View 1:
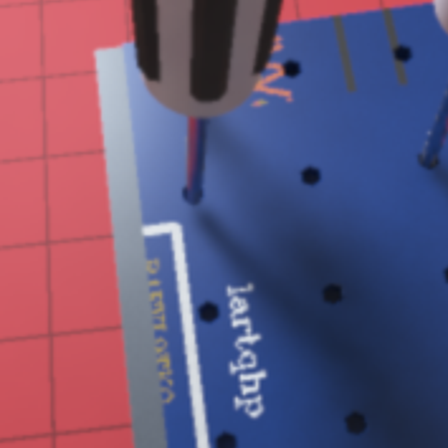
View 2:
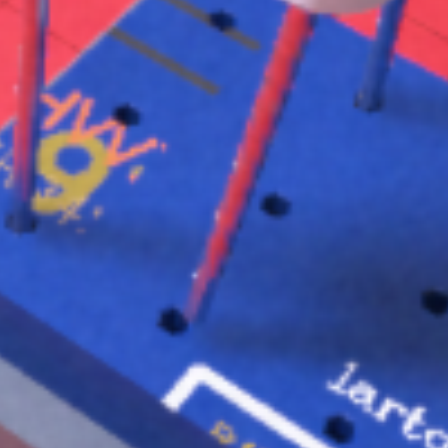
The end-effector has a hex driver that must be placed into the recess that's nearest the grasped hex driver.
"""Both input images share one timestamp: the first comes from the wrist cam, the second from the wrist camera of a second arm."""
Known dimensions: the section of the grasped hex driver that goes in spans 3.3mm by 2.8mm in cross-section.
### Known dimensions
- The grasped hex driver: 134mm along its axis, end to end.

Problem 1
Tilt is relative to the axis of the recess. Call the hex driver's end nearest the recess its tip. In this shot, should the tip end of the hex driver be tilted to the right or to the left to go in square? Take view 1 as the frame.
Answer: It should be tilted to the right.
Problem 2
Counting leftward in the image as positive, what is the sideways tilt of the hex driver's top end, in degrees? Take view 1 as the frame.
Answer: -4.7°
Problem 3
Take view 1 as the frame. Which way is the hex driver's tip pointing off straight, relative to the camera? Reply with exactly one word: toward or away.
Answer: away
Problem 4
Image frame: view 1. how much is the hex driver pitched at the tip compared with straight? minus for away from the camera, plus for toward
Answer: -4.2°
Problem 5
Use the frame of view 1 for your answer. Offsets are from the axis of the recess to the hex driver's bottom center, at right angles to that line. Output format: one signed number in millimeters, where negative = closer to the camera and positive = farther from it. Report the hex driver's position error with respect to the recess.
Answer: -3
